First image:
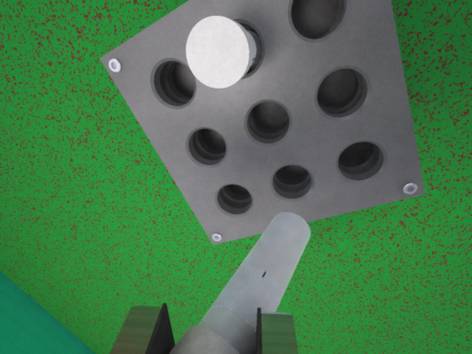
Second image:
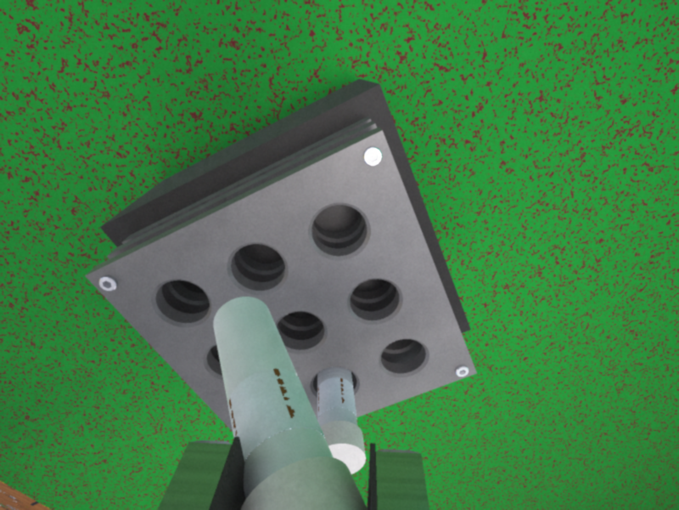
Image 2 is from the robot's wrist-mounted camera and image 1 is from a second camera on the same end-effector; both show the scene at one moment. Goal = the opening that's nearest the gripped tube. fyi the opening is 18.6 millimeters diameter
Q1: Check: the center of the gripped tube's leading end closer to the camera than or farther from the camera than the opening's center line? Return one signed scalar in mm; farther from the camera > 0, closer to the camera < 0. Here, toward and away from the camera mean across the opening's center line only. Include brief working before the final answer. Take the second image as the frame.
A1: The second image: tip at [241, 318], opening at [257, 269]
The first image: tip at [291, 227], opening at [291, 183]
Let g be the gap along the axis, d the offset away from the second image's camera, and s the offset to the right in the second image
s ≈ -0.5 mm
In the second image it looks 13.8 mm out along the axis: 0.51 g + 0.86 d = 13.8
In the first image it looks 16.5 mm out along the axis: 0.48 g - 0.78 d - 0.39 s = 16.5
Solving: g = 30.6 mm, d = -2.1 mm
Answer: -2.1
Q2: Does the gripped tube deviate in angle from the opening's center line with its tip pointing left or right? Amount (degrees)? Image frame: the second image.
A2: Left, 18°
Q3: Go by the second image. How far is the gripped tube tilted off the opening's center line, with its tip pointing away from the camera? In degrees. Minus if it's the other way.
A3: +8
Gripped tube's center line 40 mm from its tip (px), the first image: [240, 315]
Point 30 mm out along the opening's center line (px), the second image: [242, 323]
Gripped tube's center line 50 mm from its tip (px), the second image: [296, 494]
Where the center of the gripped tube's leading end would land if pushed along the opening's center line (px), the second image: [257, 264]
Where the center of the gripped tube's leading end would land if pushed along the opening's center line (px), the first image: [291, 187]
